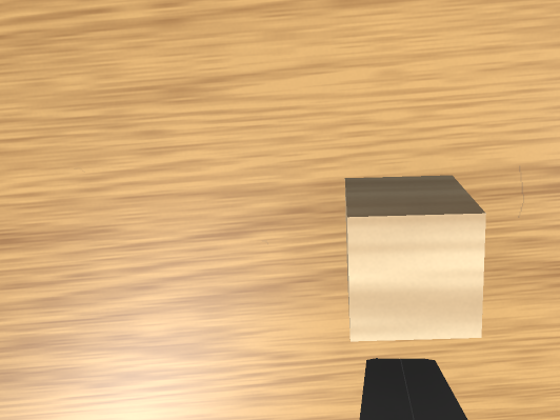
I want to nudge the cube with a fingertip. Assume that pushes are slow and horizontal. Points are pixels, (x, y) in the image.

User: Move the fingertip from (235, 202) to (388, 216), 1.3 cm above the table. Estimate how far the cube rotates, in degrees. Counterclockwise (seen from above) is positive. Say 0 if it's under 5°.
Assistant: -28
